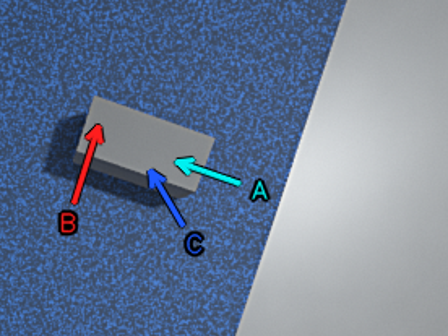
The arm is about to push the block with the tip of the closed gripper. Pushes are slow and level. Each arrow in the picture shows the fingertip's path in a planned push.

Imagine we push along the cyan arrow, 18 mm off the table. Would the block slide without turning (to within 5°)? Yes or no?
Yes

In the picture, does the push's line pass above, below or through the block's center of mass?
Through it

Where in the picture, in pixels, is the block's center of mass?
[140, 150]

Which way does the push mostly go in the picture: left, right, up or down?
left

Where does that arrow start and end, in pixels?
From [238, 183] to [178, 162]
